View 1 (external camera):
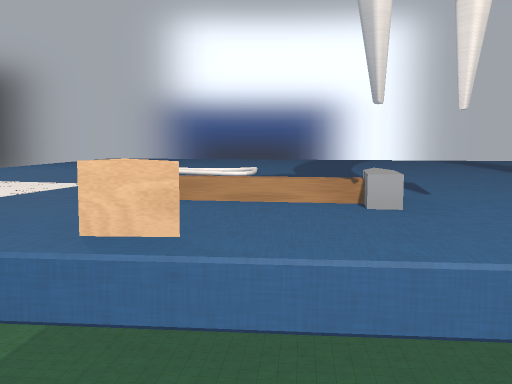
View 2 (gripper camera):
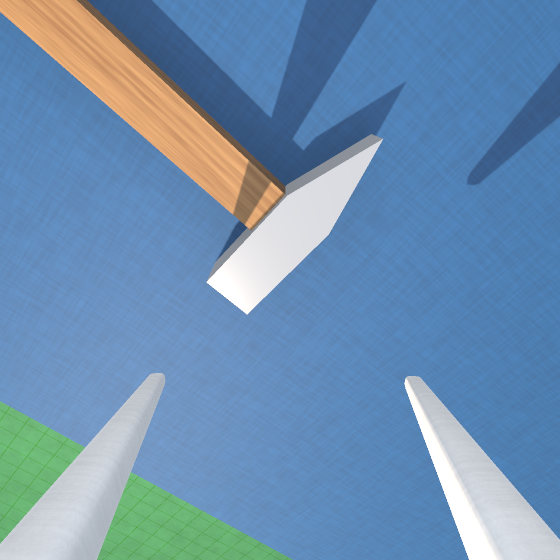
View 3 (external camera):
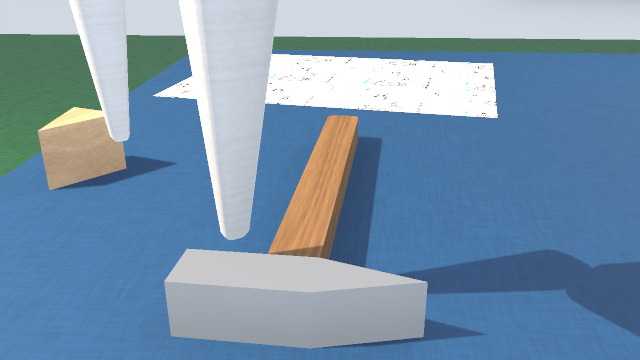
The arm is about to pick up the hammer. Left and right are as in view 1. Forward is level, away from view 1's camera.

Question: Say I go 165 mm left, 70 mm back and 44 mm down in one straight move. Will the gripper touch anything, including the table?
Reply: Yes
